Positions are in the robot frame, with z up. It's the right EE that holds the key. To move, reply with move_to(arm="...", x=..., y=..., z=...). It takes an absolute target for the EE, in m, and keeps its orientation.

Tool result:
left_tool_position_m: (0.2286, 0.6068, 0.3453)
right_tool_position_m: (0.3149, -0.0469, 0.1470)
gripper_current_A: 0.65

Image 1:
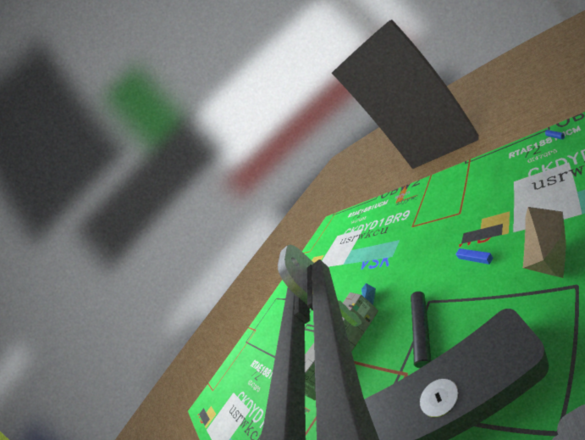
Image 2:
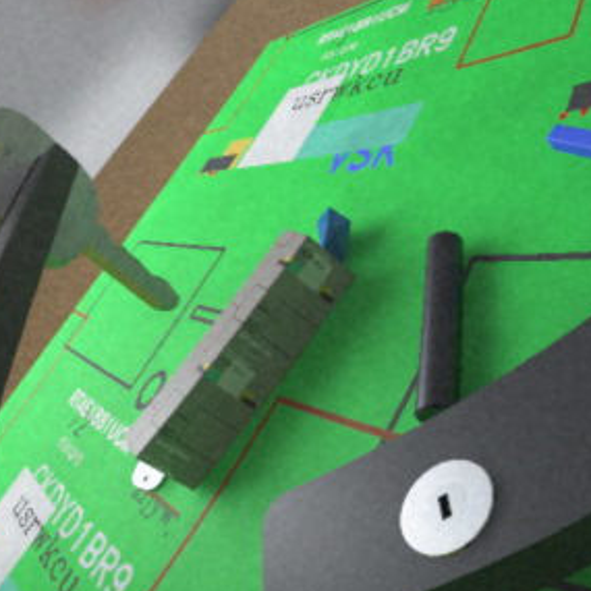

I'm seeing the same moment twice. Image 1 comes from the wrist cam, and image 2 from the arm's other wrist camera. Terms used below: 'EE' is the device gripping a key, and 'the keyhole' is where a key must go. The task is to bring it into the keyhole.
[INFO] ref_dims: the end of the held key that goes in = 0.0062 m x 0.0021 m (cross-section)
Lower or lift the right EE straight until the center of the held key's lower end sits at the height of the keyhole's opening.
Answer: move_to(arm="right", x=0.3149, y=-0.0469, z=0.0603)
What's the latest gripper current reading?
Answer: 0.65 A
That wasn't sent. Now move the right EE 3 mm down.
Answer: move_to(arm="right", x=0.3149, y=-0.0469, z=0.1440)
